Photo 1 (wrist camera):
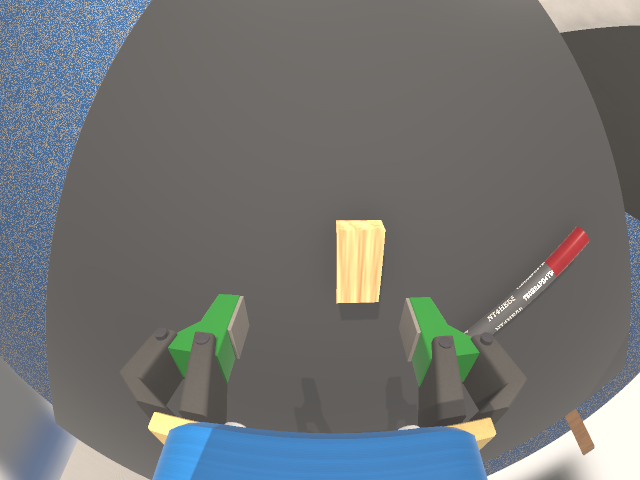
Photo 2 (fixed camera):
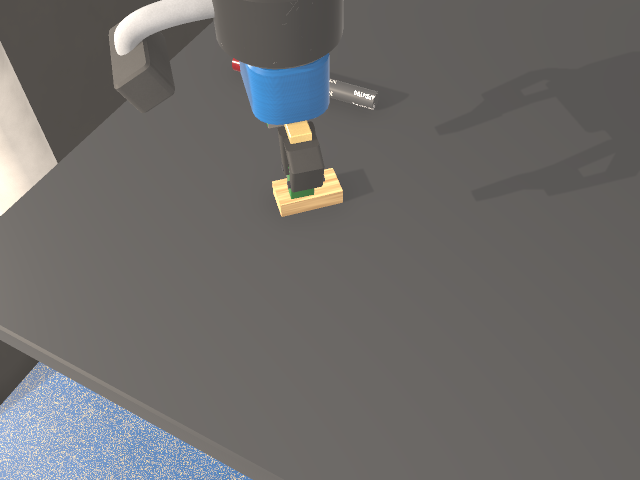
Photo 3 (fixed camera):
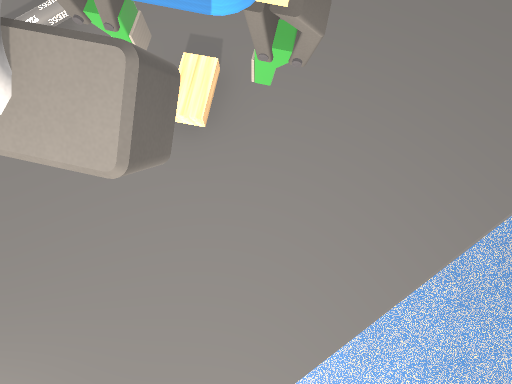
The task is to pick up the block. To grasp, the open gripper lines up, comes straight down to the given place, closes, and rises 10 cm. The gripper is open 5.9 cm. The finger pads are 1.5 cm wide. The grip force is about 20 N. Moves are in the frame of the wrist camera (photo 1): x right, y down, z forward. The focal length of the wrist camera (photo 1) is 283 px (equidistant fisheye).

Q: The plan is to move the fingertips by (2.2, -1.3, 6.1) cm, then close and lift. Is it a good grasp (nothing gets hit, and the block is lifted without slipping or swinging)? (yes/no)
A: yes

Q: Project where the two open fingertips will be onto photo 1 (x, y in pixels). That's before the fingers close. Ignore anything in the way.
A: (310, 264) and (409, 265)

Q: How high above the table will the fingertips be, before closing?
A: 0.9 cm
